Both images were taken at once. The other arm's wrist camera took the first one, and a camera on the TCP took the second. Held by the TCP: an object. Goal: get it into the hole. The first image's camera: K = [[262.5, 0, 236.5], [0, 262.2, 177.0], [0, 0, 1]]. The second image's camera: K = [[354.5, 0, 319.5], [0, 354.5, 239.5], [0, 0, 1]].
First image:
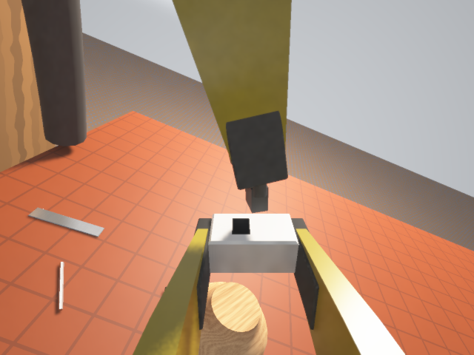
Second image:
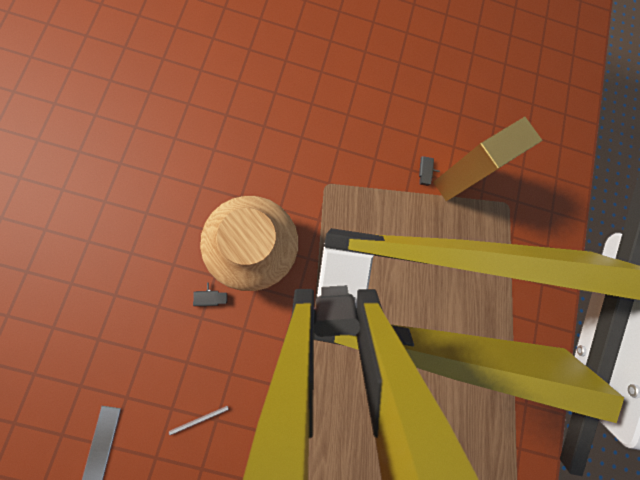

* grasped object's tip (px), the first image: (256, 205)
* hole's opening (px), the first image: (241, 225)
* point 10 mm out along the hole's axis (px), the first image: (241, 205)
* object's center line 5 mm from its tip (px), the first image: (256, 195)
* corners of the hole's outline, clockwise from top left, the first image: (232, 218), (248, 218), (250, 234), (232, 234)
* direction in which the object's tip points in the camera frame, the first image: [0.04, 0.90, 0.44]
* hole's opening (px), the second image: (341, 304)
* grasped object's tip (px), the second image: (334, 293)
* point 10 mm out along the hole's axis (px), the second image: (343, 312)
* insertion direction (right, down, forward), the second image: [0.00, -0.17, 0.99]
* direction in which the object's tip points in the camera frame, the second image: [0.02, -0.20, 0.98]
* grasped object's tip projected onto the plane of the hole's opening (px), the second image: (334, 288)
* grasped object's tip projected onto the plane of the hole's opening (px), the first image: (255, 220)

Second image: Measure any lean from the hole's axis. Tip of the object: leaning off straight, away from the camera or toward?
Toward

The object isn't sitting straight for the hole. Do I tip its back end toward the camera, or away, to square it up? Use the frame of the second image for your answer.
Toward

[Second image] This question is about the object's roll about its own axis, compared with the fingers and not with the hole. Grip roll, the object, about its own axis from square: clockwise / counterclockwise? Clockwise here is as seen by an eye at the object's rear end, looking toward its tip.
counterclockwise

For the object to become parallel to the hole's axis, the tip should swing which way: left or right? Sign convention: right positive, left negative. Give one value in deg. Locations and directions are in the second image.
-1

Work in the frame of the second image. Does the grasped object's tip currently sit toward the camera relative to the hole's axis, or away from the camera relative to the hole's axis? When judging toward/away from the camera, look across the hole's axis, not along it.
toward

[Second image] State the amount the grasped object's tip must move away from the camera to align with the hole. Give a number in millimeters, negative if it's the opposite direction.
7

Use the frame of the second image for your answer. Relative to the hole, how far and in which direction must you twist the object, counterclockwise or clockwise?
Twist it 12° clockwise.

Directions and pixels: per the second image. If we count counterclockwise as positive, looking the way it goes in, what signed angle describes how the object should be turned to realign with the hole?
-12°
